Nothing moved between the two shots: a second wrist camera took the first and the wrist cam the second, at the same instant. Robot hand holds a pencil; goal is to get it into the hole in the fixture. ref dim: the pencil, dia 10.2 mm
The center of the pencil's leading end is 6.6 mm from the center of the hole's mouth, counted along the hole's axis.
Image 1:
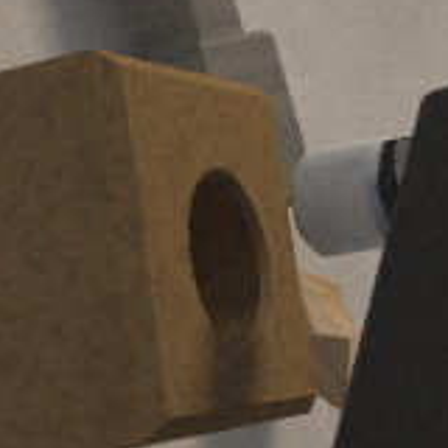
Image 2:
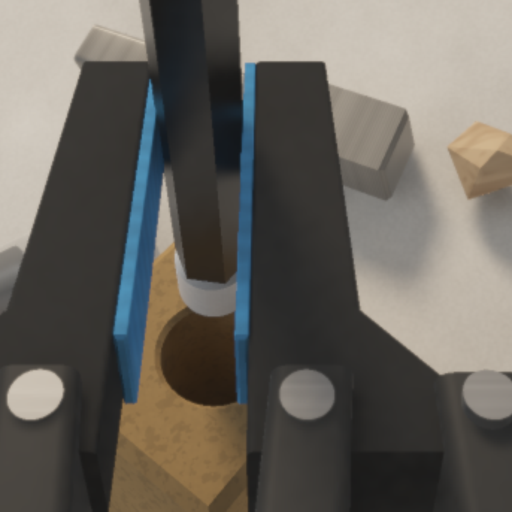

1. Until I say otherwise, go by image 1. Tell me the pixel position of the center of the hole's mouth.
(231, 258)

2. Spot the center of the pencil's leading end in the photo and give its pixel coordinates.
(311, 204)

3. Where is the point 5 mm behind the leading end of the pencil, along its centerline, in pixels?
(359, 196)

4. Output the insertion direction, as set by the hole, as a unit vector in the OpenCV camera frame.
[-0.95, 0.24, 0.19]

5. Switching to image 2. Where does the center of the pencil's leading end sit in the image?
(215, 286)

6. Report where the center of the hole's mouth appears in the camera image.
(215, 351)

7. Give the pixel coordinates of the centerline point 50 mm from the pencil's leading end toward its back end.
(192, 46)

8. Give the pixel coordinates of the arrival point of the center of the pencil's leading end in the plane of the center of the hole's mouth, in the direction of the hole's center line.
(217, 313)

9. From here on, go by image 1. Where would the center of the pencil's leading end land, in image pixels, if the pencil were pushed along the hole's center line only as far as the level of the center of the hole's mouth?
(247, 219)

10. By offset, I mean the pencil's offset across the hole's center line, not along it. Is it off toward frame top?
Yes

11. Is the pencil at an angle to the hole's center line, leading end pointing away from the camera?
Yes

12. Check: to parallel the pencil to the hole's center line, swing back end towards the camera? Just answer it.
No

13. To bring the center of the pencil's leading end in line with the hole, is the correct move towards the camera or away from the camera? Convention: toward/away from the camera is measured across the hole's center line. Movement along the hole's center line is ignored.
Towards

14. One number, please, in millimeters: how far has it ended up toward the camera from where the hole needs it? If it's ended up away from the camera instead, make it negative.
-5.2 mm
